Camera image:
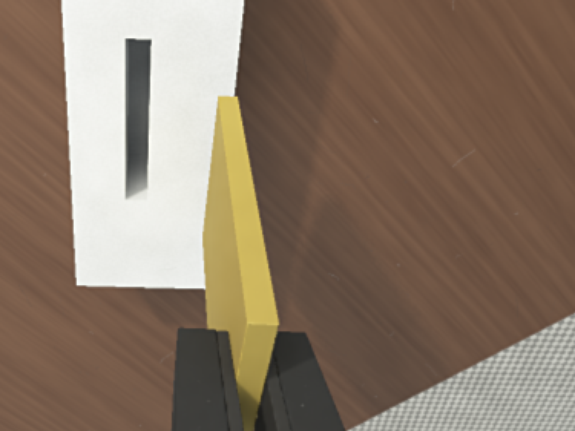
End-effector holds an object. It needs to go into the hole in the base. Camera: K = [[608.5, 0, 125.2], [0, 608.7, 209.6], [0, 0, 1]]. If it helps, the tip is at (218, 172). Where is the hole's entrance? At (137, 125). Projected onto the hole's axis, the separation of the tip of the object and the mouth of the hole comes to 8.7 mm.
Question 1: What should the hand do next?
Swing the object's rear end 5° towards the camera, pivoting on its tip. Shift the object 2.40 cm left and 1.43 cm towards the camera. Then slide it straight in.

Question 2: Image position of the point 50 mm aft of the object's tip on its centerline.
(230, 286)

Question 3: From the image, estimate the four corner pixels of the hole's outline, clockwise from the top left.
(125, 38), (151, 38), (147, 200), (124, 199)

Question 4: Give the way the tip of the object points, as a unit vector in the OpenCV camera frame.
[0.06, -0.61, 0.79]

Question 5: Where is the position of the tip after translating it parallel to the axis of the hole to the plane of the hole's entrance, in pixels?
(215, 159)

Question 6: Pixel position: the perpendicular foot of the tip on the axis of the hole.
(136, 137)
